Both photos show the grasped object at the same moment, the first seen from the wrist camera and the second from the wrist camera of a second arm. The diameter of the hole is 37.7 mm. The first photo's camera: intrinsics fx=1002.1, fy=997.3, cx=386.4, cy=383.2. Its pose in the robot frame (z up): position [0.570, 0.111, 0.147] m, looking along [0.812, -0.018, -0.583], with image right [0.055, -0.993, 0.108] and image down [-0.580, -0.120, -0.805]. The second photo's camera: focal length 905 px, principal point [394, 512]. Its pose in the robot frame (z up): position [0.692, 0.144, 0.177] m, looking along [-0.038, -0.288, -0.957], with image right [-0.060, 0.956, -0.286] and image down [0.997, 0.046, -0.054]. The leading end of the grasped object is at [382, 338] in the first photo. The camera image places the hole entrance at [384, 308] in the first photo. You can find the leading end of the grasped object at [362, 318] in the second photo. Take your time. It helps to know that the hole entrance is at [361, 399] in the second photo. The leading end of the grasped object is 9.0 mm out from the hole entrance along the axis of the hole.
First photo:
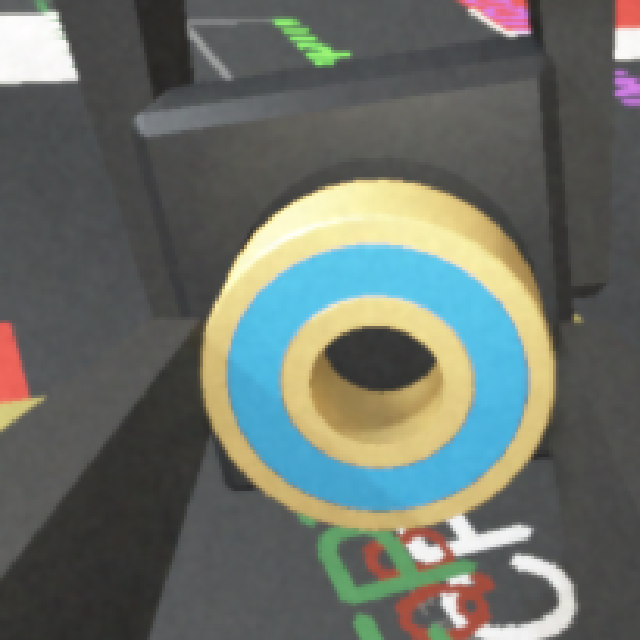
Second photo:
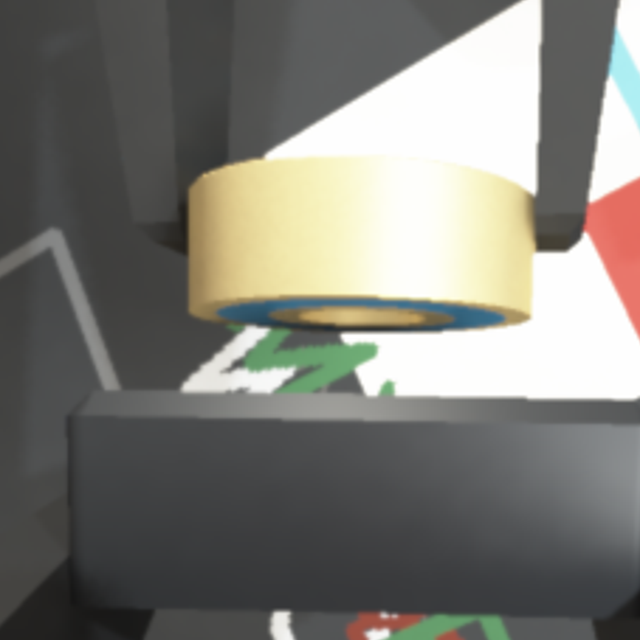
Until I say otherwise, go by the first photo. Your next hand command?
It's lined up and straight, so guide it straight in.
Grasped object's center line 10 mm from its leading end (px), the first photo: [378, 377]
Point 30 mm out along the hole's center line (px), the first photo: [371, 427]
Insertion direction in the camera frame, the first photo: [0.04, -0.46, 0.89]
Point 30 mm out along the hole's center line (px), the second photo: [365, 120]
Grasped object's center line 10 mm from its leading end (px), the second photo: [363, 225]
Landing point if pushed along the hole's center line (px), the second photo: [360, 399]
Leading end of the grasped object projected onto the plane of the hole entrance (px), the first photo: [385, 308]
